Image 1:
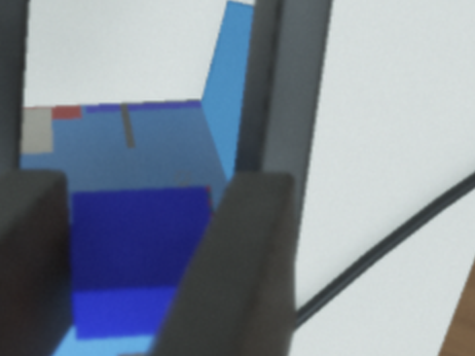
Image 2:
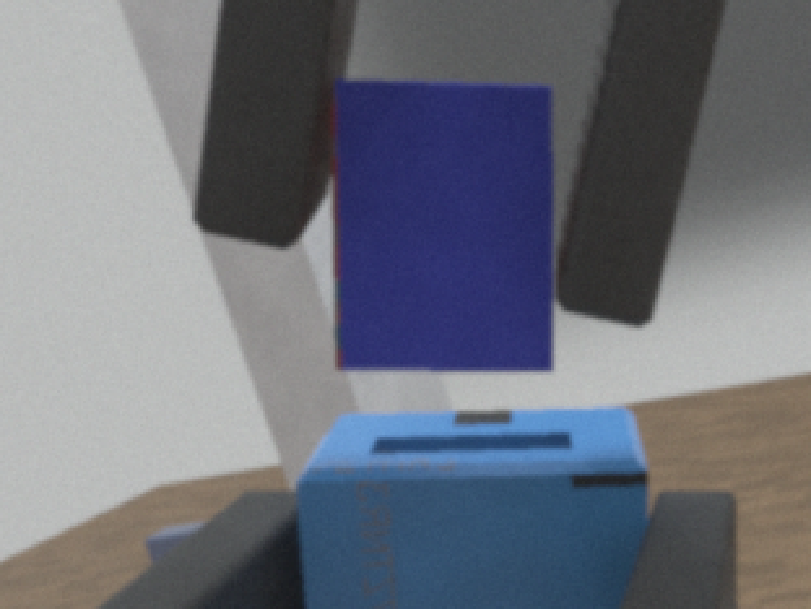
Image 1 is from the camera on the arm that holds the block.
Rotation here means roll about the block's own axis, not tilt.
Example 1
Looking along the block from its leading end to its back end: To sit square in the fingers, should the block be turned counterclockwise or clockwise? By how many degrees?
clockwise, 3 degrees
